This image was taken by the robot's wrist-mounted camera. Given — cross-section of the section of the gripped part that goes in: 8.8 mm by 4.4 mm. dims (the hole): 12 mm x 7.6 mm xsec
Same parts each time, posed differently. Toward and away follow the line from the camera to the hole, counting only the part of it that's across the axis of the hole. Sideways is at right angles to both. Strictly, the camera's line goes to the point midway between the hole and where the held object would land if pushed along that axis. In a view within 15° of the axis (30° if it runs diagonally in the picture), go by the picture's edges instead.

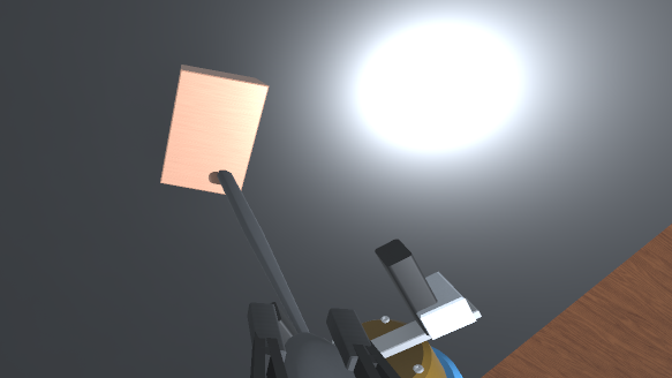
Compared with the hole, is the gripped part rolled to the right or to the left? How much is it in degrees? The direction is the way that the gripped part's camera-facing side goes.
1° left

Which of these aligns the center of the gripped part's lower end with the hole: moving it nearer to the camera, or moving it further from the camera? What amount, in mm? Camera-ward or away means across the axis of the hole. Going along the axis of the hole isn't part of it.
7 mm further

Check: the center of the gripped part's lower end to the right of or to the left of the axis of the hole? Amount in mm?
3 mm right

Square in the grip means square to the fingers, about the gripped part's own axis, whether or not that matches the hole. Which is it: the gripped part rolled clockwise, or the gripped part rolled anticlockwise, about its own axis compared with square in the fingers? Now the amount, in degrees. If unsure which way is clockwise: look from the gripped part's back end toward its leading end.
8° clockwise

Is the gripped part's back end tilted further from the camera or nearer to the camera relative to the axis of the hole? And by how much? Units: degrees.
14° further
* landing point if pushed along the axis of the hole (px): [221, 166]

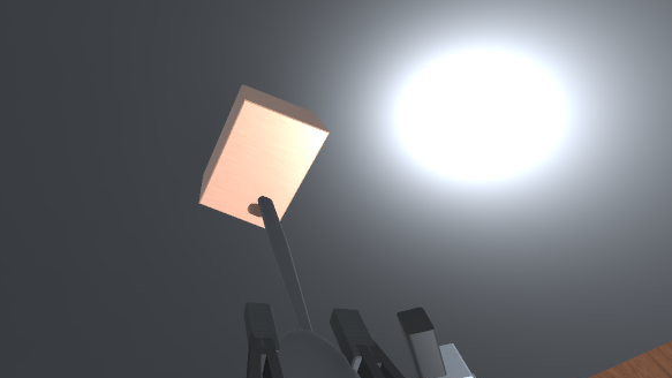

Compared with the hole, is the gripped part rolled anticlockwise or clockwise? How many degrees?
5° anticlockwise

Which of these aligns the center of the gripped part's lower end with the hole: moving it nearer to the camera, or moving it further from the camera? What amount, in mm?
7 mm further

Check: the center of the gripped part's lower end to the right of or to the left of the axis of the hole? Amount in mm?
5 mm right

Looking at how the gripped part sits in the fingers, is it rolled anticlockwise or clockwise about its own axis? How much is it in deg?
13° clockwise

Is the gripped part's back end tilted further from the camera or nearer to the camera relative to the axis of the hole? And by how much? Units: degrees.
0°
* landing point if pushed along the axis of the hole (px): [264, 198]

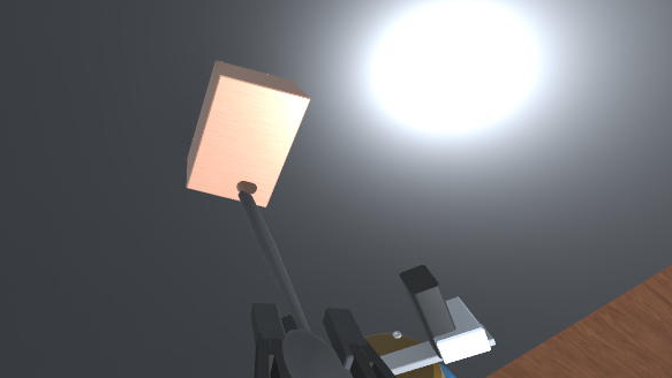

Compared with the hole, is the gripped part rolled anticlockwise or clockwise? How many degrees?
10° clockwise

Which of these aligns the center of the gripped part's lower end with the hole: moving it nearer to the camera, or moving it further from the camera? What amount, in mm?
3 mm nearer

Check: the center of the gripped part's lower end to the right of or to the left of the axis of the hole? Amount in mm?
2 mm left

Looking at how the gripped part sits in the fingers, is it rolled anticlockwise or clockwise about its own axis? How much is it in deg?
22° clockwise

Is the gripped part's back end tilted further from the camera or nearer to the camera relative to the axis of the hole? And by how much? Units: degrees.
0°
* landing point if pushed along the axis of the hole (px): [244, 193]

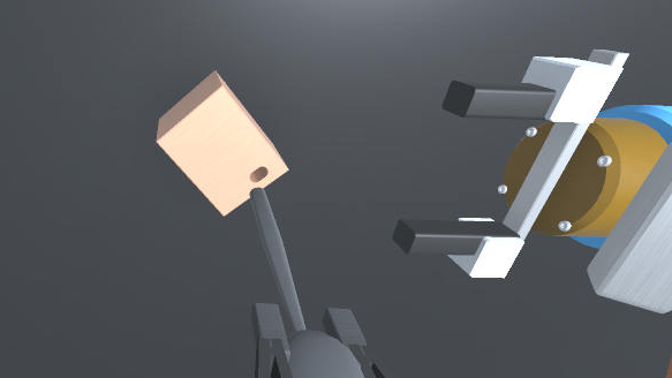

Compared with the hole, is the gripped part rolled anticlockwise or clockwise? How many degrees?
21° clockwise

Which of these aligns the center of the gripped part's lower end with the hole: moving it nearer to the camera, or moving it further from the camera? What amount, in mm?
1 mm nearer

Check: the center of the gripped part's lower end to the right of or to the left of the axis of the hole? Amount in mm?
5 mm left

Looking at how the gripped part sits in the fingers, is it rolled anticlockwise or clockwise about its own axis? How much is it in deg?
23° anticlockwise
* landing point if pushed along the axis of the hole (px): [252, 179]

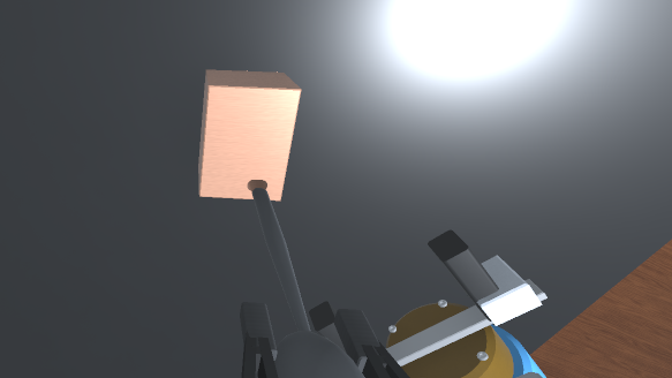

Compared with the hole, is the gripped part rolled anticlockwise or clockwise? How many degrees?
0°

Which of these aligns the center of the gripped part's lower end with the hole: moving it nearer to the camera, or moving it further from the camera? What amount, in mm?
0 mm

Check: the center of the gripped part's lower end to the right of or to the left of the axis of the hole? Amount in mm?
0 mm

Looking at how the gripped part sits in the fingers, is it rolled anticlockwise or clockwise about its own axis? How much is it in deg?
0°

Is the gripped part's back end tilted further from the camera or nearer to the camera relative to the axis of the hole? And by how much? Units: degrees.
0°
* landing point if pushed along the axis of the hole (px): [257, 185]

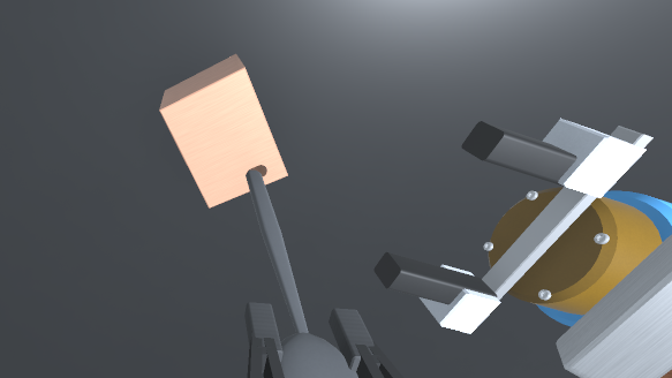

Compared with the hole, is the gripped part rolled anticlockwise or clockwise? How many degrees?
29° clockwise

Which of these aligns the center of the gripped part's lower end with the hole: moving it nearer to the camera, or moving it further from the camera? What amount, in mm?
2 mm further

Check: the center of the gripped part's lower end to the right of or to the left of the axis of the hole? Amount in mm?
2 mm left

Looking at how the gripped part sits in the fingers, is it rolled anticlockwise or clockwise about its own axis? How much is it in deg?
0°

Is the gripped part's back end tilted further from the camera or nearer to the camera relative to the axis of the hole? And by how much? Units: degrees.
6° further
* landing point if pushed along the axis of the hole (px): [252, 171]

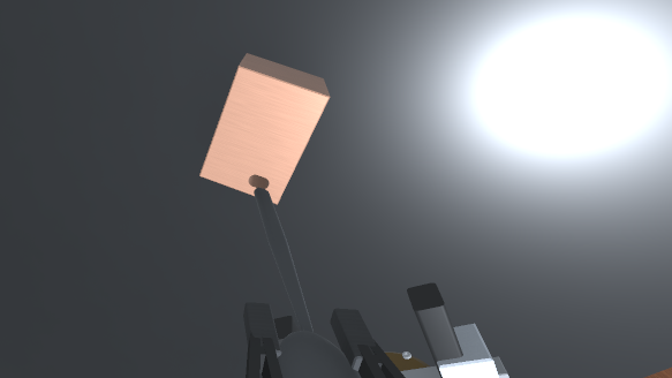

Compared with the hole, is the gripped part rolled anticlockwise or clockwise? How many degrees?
3° anticlockwise

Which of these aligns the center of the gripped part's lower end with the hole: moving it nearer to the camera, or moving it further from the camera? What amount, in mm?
4 mm nearer

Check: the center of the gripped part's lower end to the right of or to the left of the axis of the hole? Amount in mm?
2 mm right

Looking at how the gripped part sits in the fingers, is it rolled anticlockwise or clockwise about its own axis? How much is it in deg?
11° clockwise

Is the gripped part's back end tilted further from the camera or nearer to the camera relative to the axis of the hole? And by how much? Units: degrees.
0°
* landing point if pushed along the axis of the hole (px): [260, 189]

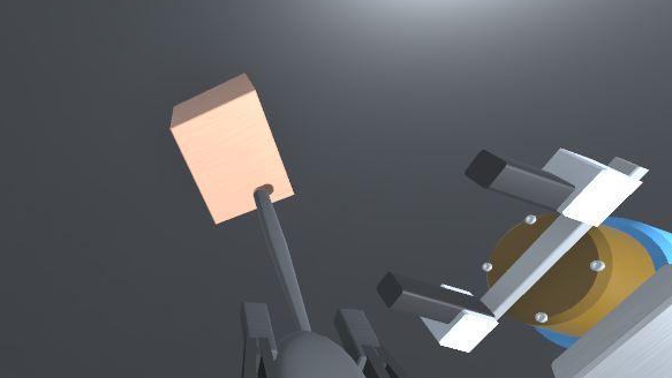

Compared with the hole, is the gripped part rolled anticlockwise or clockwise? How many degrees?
28° clockwise

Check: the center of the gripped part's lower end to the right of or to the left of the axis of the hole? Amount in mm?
2 mm left

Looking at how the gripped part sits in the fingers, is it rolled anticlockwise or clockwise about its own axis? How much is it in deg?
0°

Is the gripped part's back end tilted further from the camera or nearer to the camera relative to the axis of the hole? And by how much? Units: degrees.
1° nearer
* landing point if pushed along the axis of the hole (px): [260, 192]
